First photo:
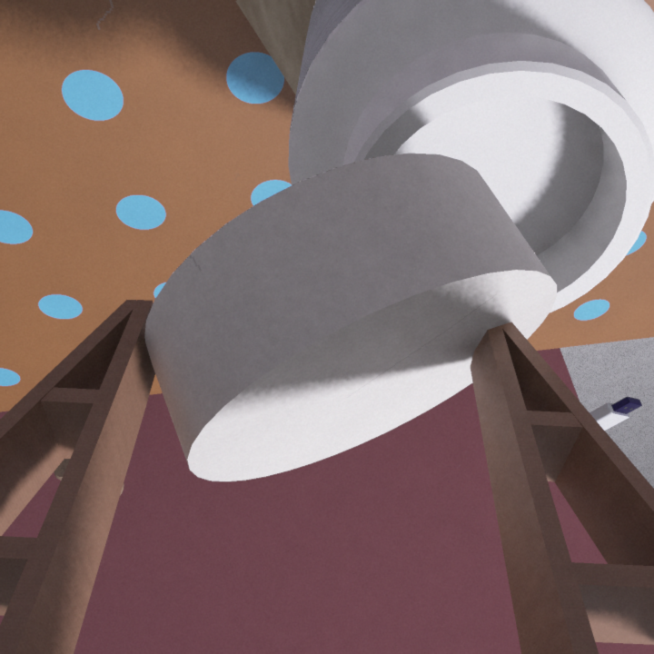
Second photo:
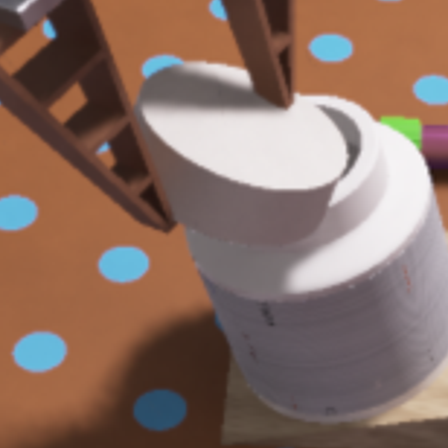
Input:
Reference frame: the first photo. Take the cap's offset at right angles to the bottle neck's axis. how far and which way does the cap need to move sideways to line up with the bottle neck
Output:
29 mm right
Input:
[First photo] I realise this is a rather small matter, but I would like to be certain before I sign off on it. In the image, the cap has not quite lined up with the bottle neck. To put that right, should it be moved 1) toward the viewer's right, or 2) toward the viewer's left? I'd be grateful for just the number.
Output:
1
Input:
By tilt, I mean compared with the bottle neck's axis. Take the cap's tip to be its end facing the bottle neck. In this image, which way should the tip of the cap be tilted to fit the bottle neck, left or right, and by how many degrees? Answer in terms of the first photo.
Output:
Right, 22 degrees
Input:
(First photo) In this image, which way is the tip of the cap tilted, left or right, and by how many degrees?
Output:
Left, 22 degrees
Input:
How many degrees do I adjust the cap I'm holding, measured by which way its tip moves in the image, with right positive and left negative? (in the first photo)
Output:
22°
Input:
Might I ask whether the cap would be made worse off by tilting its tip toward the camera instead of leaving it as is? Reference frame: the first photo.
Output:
Yes
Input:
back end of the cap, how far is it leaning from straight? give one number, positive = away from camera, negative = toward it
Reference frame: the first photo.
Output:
+27°
